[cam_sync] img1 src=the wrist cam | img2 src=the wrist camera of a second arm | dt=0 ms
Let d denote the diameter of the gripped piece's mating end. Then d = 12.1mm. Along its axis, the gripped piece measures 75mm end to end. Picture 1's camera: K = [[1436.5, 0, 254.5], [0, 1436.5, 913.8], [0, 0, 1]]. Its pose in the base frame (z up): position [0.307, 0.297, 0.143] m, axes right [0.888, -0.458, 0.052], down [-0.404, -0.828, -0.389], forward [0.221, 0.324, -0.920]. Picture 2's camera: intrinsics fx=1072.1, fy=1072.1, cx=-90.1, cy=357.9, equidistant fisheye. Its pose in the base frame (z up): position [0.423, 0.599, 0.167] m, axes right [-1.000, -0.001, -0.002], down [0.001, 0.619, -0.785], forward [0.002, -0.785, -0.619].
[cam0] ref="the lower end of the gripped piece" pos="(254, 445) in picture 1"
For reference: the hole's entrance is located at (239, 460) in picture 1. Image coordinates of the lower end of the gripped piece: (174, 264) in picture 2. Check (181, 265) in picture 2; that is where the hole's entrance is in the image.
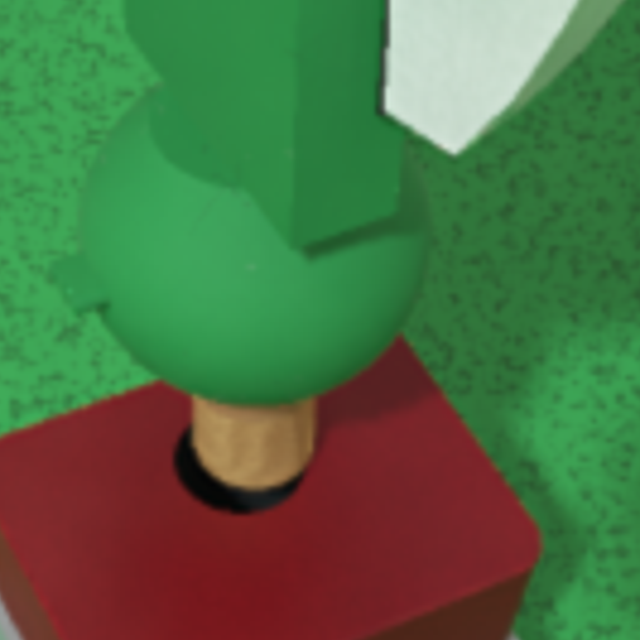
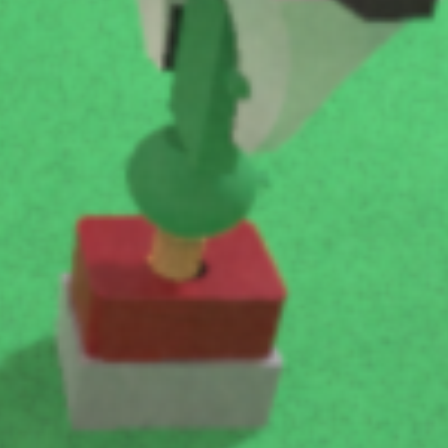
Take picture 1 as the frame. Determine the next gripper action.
Swing the gripped piece's rear end 3° right and 3° to the near side, pivoting on its tip. Move the gripped piece 1.4 mm left and 1.6 mm to the near side. Then slide it straight in.
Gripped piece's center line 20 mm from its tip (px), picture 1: (254, 282)
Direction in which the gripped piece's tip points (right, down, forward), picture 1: [0.00, 0.44, 0.90]
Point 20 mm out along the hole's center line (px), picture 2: (192, 194)
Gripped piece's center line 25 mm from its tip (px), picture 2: (192, 179)
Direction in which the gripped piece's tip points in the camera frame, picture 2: [-0.02, 0.74, 0.67]
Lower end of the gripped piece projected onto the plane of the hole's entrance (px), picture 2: (173, 266)
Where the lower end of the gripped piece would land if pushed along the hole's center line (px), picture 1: (254, 449)
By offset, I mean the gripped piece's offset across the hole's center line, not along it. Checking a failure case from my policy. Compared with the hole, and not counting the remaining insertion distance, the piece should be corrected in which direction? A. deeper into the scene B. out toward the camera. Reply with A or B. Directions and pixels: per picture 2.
A
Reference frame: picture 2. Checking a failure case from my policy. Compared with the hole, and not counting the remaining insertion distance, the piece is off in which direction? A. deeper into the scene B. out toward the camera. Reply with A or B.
B
